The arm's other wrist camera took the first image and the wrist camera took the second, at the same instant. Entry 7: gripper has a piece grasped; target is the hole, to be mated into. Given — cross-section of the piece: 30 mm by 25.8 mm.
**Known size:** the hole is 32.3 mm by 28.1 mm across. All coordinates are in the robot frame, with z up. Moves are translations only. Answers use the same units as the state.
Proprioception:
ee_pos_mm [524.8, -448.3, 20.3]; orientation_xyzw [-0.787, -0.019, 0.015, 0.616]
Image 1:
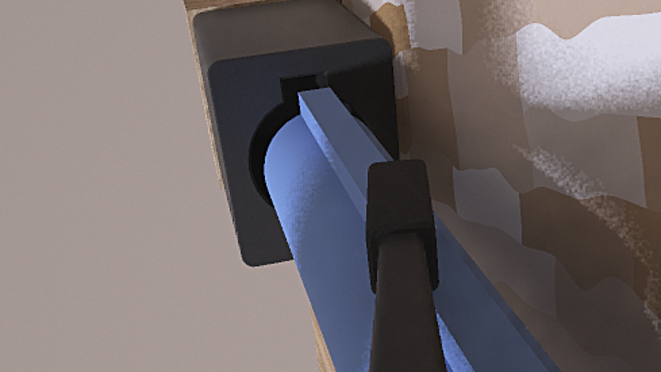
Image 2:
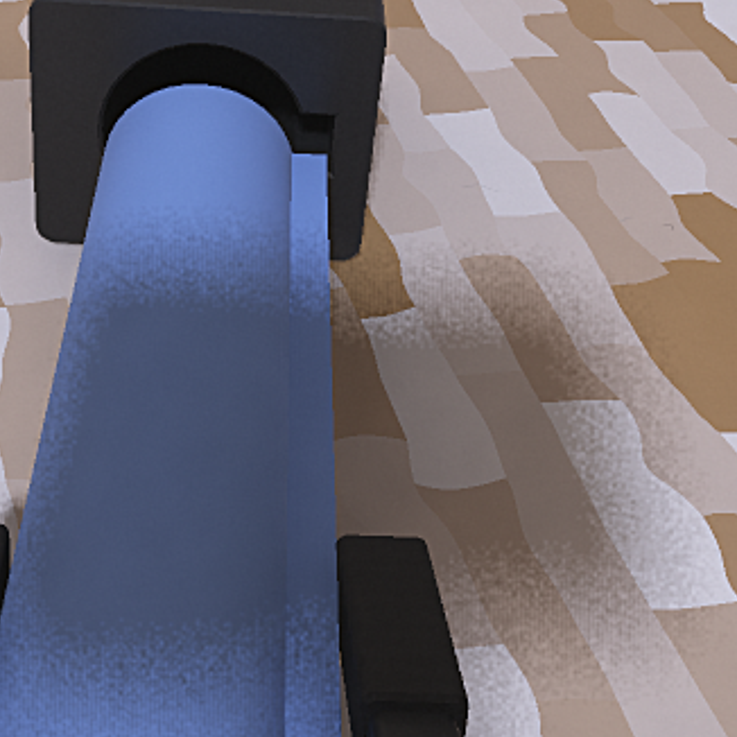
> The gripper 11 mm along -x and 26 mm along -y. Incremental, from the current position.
[-11.0, -26.0, 0.0]
